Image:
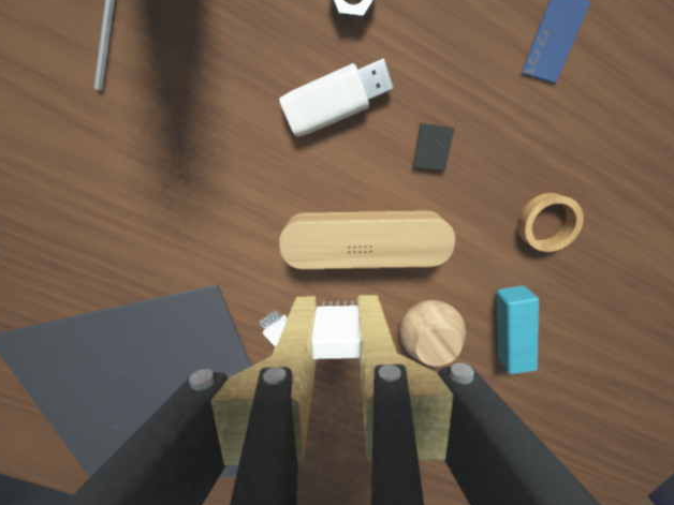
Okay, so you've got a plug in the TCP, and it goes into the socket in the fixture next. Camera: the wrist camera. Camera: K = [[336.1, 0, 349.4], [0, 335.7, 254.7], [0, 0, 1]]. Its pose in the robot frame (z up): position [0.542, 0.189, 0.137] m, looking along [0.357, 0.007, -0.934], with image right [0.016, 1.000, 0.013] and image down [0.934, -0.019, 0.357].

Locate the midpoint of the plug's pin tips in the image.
[338, 305]

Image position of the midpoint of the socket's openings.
[360, 249]

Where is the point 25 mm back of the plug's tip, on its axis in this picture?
[336, 348]

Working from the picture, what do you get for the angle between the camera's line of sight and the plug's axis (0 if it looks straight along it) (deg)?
29.4 degrees

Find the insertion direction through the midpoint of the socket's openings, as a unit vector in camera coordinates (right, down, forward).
[-0.01, -0.36, 0.93]

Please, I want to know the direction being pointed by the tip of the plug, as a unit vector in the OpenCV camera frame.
[-0.02, -0.36, 0.93]

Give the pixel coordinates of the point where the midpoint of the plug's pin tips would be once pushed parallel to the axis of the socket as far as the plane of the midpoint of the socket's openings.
[339, 261]

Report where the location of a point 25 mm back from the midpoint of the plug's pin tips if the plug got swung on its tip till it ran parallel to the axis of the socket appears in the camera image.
[336, 348]

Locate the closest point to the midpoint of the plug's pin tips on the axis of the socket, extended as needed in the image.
[364, 290]

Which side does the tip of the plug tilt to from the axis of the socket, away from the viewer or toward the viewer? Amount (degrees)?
0.0 degrees

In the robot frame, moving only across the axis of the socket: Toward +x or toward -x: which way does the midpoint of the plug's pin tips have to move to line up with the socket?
-x

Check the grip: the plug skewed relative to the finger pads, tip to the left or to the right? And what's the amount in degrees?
0.0 degrees

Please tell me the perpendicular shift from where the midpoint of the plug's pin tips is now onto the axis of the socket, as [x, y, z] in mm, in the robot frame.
[-5.7, 9.6, 0.0]

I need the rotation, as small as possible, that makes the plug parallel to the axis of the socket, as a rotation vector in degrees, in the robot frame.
[0, 0, 0]

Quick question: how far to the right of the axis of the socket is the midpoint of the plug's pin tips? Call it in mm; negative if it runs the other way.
-9.7

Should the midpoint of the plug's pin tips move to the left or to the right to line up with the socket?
right

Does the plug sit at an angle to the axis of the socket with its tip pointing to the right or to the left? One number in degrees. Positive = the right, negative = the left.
-0.2

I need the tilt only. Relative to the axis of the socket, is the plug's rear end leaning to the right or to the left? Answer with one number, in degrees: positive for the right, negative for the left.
+0.2

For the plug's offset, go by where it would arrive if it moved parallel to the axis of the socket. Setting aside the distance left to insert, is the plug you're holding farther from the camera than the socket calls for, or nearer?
Farther

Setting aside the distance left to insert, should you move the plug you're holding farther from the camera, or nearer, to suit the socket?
Nearer

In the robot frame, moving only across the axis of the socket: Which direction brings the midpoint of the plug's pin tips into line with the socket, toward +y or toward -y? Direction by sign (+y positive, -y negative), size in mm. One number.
+9.6
